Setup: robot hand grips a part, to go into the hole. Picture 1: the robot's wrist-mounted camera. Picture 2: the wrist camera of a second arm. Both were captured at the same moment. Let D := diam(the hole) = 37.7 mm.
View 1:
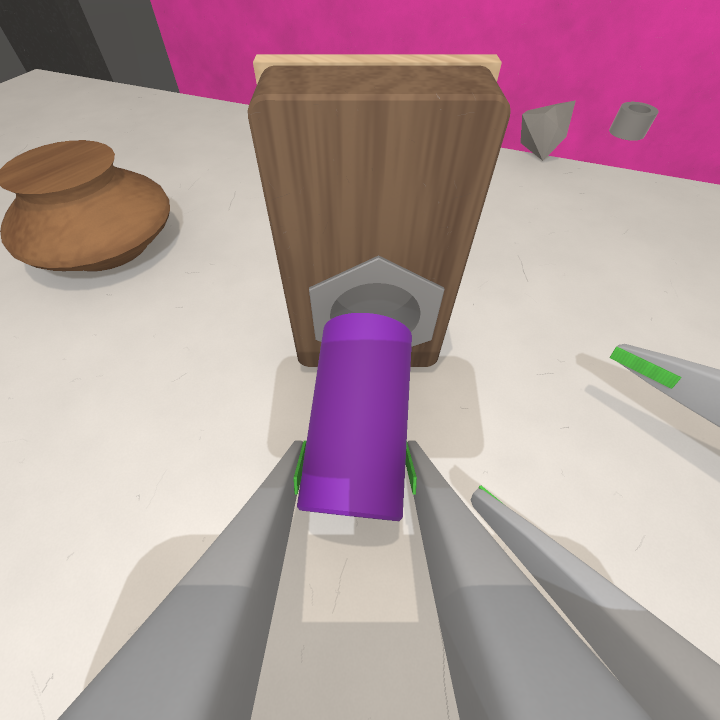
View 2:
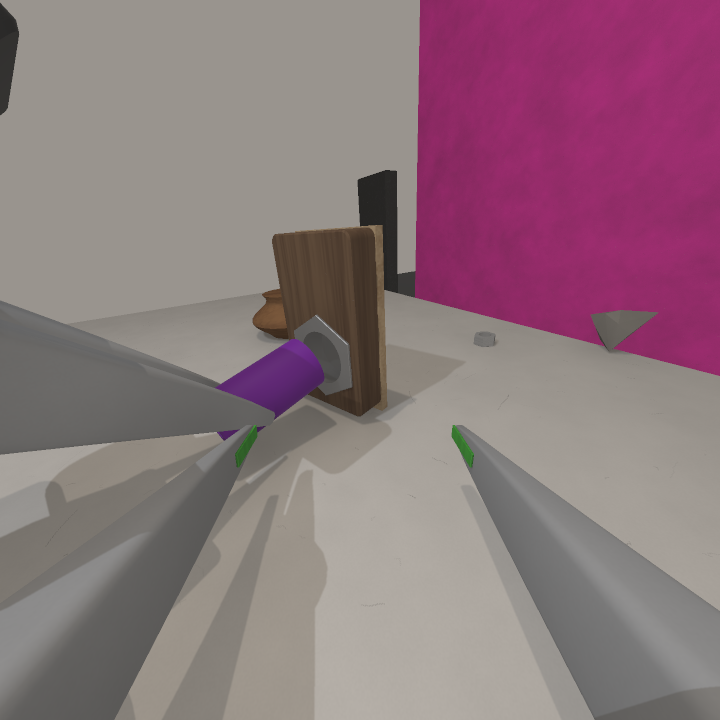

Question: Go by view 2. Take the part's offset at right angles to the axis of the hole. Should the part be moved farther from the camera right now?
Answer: No
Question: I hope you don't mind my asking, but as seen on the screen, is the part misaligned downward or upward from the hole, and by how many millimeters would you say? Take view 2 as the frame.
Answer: Upward, 2.0 mm
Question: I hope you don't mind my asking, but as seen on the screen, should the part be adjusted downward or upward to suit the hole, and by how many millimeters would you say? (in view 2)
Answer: Downward, 2.0 mm
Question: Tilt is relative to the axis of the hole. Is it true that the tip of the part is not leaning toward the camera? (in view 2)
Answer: No
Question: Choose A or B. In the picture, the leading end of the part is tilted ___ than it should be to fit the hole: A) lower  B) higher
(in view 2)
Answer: B
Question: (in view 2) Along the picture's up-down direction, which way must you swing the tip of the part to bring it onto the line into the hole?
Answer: Downward
